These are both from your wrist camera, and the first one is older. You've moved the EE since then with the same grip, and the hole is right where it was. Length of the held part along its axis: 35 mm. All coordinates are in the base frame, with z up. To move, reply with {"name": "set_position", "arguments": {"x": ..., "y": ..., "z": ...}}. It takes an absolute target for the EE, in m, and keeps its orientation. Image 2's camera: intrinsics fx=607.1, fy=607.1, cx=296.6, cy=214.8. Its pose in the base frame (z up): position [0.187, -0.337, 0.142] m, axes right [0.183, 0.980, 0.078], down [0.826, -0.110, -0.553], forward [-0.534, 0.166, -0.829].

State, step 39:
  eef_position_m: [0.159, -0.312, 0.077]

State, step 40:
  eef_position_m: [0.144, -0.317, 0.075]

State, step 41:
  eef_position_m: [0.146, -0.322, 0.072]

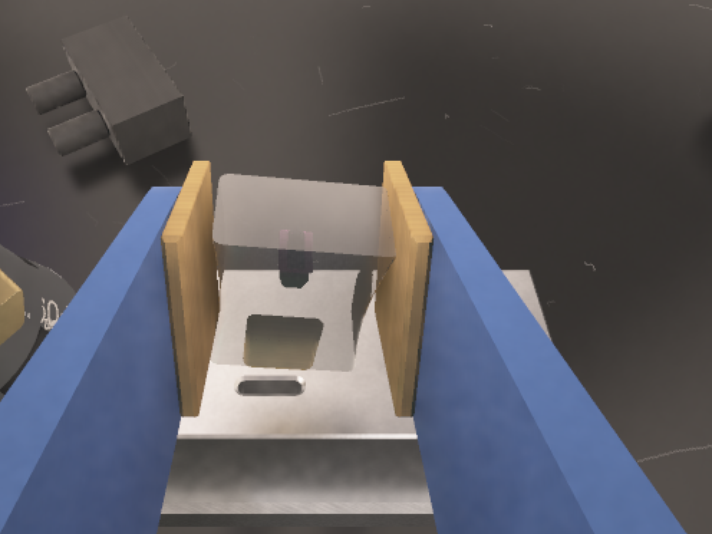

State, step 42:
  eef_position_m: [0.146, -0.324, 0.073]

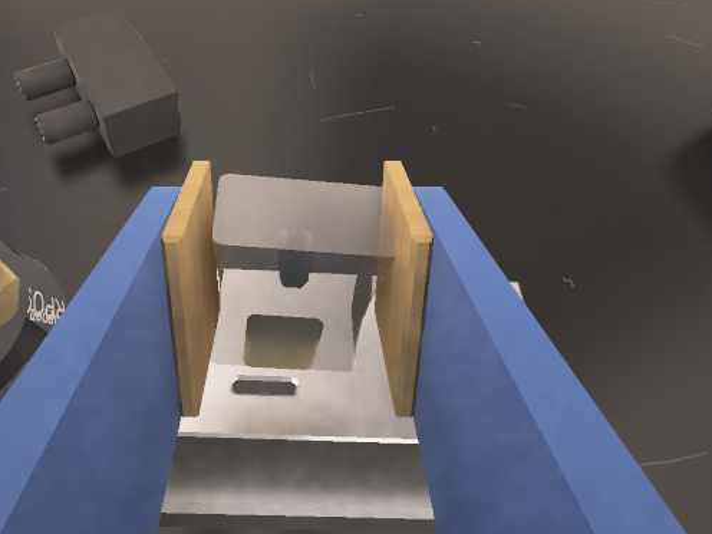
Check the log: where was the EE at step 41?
[0.146, -0.322, 0.072]
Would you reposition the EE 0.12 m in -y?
{"name": "set_position", "arguments": {"x": 0.146, "y": -0.444, "z": 0.073}}
